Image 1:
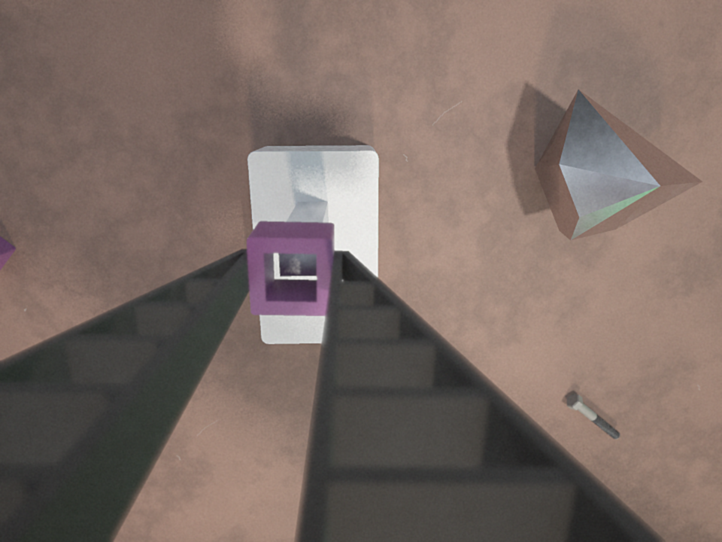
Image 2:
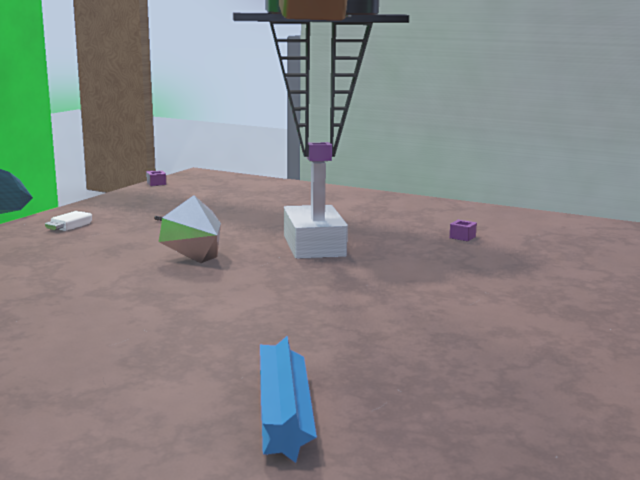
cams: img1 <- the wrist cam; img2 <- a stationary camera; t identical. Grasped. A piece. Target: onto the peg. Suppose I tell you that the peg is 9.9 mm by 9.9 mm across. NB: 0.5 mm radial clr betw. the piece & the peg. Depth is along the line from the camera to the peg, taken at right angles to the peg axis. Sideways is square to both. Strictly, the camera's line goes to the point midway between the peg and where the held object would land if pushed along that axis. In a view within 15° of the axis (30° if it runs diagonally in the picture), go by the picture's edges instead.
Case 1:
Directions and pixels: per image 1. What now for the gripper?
Tilt the piece's back end 3° towards the camera, pivoting on its leading end. Then guide it straight on.
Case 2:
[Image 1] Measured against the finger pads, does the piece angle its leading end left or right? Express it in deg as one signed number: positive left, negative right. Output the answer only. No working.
0
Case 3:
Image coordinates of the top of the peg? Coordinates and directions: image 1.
[299, 256]
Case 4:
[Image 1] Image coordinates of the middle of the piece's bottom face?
[297, 257]
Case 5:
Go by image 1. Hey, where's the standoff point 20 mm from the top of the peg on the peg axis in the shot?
[289, 285]
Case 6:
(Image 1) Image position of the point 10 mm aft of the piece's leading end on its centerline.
[292, 273]
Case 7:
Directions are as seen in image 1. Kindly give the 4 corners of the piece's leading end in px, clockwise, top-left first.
[257, 220], [334, 222], [334, 292], [261, 291]
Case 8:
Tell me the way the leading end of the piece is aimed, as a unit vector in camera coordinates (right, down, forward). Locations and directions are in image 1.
[-0.02, -0.36, 0.93]
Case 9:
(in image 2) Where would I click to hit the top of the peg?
[318, 162]
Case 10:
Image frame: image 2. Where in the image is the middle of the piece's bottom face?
[319, 159]
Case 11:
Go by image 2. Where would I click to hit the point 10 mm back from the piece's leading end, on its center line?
[319, 147]
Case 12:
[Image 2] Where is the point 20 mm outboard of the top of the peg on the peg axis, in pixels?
[318, 136]
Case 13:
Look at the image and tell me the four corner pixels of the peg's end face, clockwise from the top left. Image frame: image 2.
[311, 160], [323, 160], [325, 163], [313, 163]
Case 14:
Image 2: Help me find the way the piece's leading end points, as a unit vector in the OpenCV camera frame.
[-0.01, 0.97, 0.23]
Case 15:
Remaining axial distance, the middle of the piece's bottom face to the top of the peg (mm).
1.8 mm
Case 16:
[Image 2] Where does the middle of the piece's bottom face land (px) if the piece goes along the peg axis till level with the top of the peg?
[319, 162]
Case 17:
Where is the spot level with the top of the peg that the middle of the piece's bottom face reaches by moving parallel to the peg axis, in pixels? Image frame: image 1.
[297, 255]
